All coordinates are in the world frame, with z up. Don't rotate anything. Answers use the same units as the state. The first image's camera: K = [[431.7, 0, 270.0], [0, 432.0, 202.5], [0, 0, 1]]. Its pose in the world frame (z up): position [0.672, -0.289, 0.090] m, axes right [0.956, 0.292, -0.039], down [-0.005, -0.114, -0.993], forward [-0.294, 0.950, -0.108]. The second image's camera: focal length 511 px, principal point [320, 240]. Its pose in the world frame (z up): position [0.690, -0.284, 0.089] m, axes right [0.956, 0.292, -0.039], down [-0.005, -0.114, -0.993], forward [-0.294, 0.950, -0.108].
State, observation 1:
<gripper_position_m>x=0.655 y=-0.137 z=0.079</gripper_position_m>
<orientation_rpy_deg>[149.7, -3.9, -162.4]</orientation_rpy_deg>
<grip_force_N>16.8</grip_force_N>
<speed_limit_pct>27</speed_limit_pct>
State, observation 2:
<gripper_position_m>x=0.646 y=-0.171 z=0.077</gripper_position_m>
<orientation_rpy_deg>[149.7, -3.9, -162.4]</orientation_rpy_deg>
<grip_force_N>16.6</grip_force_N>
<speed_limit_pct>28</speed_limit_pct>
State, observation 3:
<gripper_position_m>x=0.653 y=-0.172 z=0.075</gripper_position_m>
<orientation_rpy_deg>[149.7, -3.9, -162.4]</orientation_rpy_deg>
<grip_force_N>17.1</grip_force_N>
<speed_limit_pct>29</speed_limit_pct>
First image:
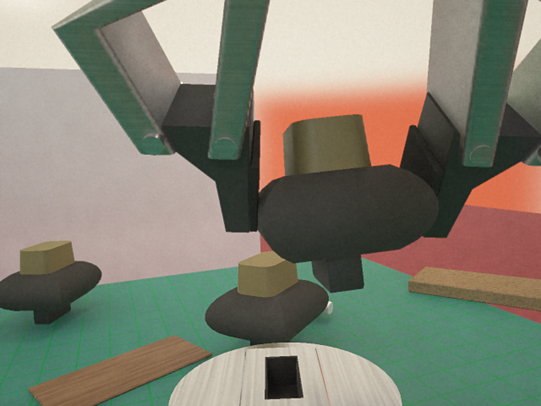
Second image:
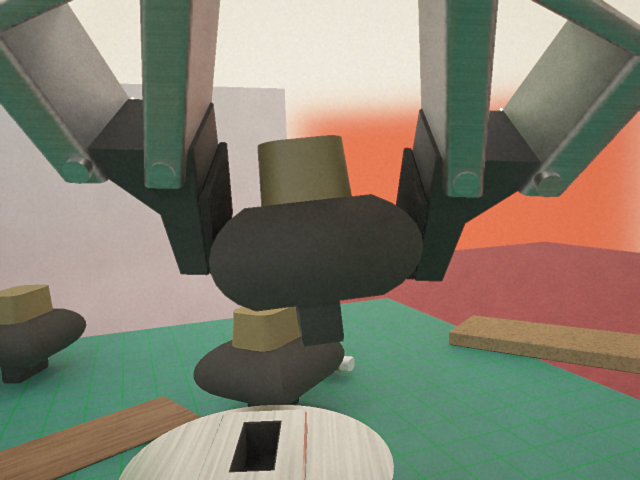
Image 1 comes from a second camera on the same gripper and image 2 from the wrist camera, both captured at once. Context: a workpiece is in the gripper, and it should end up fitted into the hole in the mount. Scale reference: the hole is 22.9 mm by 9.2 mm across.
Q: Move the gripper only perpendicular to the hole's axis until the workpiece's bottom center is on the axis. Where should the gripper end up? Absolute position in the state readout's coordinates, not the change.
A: x=0.638 y=-0.176 z=0.075

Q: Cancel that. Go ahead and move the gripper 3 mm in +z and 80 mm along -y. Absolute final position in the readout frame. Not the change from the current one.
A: x=0.653 y=-0.252 z=0.078

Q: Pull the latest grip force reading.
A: 17.1 N
